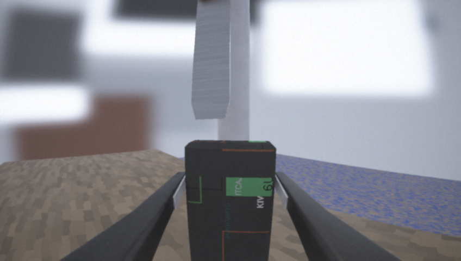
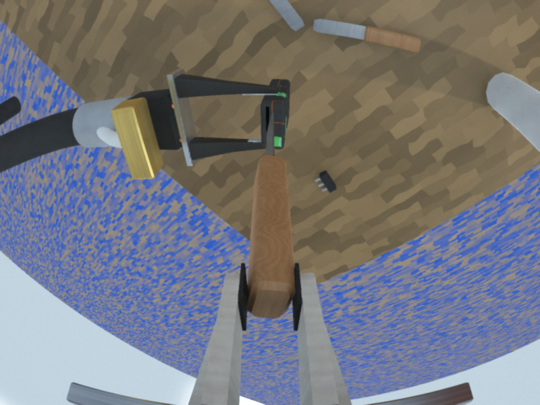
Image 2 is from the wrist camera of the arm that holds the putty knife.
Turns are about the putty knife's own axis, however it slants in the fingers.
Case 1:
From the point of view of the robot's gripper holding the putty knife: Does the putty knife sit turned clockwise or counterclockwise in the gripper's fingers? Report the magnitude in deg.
Clockwise, 11°
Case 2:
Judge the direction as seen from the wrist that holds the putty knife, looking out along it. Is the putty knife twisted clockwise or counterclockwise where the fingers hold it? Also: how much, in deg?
Clockwise, 11°
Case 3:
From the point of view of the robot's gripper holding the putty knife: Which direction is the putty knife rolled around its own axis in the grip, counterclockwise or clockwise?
Clockwise
